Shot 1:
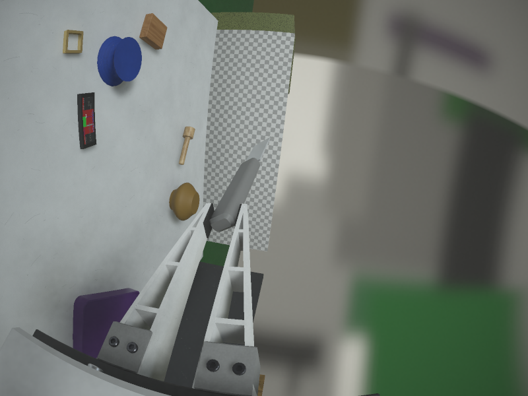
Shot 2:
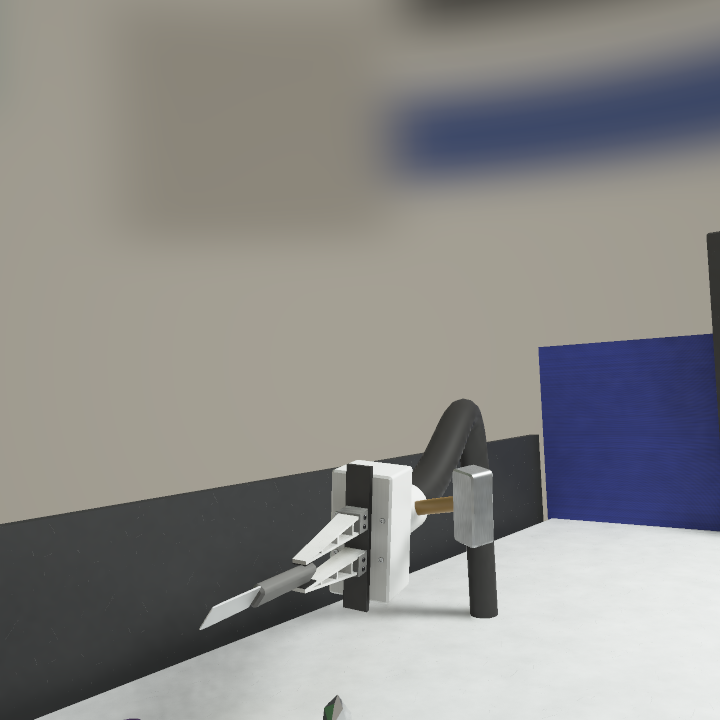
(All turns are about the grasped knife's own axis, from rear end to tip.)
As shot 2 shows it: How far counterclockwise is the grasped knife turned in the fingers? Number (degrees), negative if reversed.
-31
